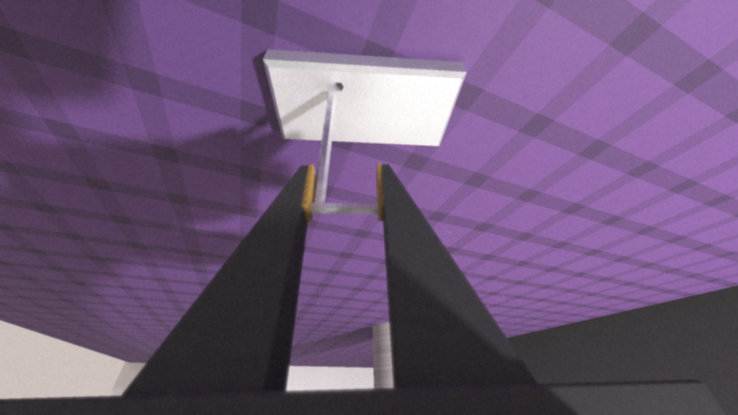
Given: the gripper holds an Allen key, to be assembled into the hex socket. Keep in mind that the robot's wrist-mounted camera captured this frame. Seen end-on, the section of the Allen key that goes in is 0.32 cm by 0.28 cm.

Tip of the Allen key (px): x=332, y=95
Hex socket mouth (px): x=338, y=86
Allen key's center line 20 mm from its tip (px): x=326, y=137
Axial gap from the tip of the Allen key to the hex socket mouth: 3 mm
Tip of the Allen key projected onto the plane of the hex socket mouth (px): x=332, y=91

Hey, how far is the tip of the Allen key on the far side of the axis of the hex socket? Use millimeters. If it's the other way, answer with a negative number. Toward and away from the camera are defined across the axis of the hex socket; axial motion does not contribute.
+2

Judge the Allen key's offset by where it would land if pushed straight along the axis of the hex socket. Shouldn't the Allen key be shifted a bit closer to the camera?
Yes

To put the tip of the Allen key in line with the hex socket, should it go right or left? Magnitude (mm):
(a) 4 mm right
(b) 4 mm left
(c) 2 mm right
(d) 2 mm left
c

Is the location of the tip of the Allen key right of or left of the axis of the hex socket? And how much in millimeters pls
2 mm left

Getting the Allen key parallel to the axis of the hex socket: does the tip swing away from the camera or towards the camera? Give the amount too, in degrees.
6° away

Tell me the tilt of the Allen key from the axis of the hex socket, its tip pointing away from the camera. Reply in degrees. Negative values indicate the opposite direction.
-6
